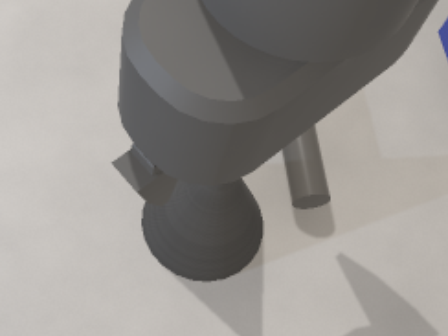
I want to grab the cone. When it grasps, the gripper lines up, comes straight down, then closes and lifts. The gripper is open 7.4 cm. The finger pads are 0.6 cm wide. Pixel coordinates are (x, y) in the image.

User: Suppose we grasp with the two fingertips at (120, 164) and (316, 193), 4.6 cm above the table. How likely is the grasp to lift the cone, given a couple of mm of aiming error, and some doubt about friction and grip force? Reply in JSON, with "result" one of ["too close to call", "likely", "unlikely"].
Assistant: {"result": "likely"}
